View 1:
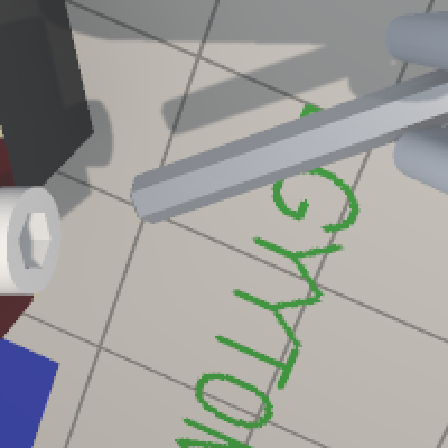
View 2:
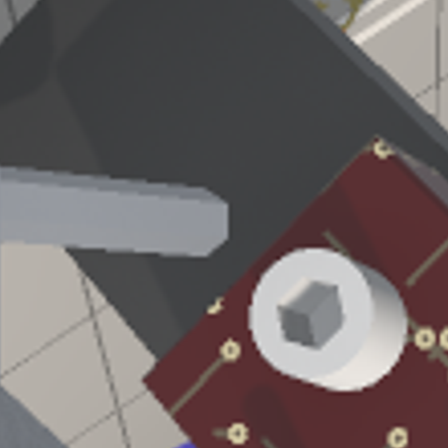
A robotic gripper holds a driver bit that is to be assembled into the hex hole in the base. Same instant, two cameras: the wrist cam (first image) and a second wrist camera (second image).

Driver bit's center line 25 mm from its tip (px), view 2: [10, 204]
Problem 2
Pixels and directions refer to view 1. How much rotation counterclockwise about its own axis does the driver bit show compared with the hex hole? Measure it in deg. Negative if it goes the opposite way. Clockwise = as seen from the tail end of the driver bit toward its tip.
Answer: -15
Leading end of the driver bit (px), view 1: [141, 200]
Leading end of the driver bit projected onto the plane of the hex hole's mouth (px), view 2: [251, 242]
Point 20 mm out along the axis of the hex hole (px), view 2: [215, 274]
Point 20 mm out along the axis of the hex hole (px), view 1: [196, 237]
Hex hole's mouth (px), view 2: [310, 312]
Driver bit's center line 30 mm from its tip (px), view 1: [365, 123]
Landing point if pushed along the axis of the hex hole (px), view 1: [71, 202]
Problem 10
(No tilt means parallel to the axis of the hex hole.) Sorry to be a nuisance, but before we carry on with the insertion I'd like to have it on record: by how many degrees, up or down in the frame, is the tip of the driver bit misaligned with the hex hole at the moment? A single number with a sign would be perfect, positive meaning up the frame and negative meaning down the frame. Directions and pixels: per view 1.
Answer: -16°
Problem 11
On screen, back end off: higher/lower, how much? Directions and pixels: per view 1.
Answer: Higher, 16°
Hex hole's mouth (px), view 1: [34, 240]
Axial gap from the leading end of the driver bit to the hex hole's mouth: 0.94 cm
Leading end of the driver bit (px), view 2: [207, 222]
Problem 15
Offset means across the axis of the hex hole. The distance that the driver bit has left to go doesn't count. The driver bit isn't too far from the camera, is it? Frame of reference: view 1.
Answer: Yes, it is.
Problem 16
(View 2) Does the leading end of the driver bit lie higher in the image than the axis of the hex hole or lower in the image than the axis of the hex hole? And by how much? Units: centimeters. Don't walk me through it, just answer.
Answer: Higher, 0.40 cm
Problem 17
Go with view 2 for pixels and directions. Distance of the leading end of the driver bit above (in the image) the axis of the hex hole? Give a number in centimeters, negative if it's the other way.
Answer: 0.40
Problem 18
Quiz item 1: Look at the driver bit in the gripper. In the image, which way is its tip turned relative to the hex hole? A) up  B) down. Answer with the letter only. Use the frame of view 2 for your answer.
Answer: A
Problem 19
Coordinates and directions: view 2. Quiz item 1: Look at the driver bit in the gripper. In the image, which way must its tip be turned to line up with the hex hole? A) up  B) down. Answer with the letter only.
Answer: B
